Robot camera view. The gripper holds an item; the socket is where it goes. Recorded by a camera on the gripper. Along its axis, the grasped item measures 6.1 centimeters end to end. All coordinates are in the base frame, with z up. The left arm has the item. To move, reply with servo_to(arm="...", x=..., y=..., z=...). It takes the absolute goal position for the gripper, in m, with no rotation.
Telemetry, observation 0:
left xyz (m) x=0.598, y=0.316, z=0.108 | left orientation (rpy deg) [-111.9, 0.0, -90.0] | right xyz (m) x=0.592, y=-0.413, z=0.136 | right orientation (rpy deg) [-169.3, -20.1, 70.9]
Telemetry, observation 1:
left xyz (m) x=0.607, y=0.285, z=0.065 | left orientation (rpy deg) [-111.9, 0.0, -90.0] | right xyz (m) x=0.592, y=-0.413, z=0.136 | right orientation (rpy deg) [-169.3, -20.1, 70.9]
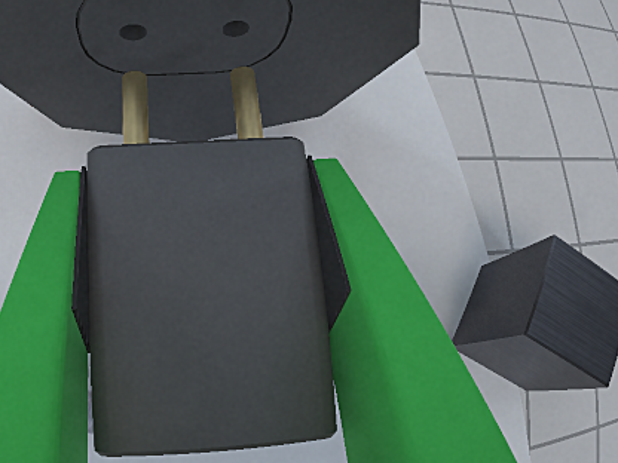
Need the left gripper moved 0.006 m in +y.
servo_to(arm="left", x=0.607, y=0.291, z=0.065)
